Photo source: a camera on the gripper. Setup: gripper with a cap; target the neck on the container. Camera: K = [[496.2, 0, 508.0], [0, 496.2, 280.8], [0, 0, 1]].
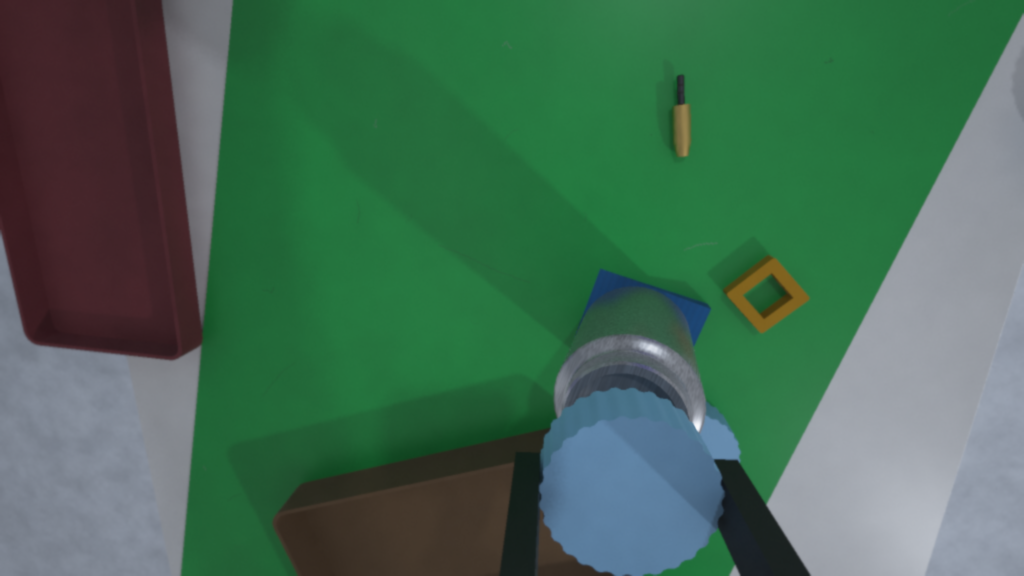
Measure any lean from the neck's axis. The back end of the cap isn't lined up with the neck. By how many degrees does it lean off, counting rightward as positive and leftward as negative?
+11°

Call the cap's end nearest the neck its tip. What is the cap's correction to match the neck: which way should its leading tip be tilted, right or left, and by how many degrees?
Right, 11 degrees

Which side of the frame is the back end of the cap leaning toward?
Right

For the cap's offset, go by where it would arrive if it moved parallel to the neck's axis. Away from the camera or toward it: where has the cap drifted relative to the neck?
Away from it

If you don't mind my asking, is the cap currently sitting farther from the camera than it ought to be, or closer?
farther
